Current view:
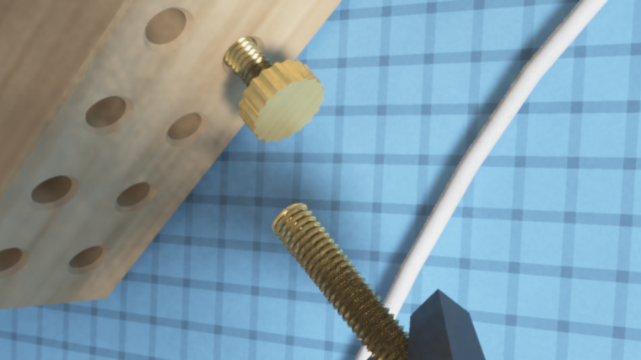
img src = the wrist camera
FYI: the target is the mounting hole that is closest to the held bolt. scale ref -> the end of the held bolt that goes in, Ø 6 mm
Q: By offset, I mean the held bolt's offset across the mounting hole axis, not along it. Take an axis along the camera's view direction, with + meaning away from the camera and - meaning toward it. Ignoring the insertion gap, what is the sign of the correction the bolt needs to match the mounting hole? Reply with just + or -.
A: -
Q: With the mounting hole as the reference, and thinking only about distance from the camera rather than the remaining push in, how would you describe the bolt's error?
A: Further from the camera than the target
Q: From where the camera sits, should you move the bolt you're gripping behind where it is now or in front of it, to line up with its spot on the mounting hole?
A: In front
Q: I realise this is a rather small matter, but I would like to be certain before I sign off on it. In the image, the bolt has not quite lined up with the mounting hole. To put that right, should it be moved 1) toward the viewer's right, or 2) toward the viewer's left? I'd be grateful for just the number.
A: 1
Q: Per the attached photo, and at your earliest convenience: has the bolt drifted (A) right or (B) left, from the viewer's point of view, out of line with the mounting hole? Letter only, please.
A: B
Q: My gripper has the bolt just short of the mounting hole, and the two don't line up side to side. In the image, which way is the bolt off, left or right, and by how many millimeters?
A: Left, 3 mm
